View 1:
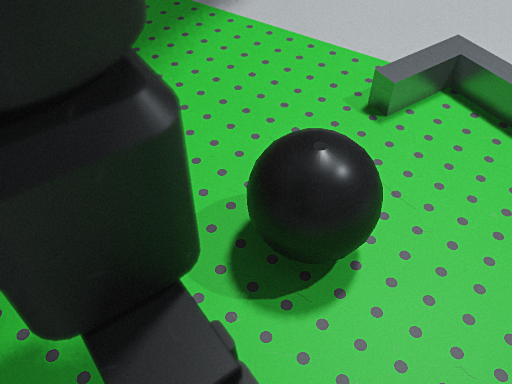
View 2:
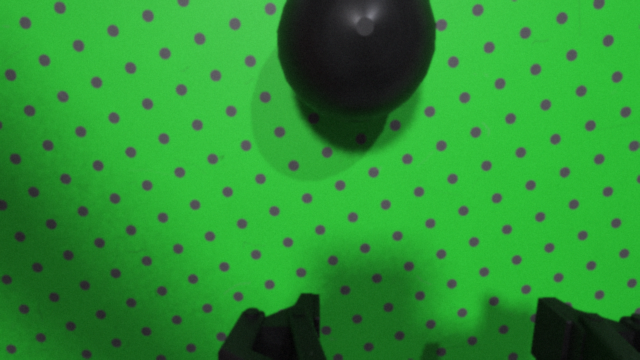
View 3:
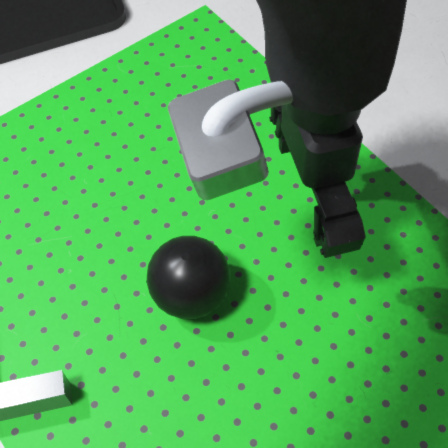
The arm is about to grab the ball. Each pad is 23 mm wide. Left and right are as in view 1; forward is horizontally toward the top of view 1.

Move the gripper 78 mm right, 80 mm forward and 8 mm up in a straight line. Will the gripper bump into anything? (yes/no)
no
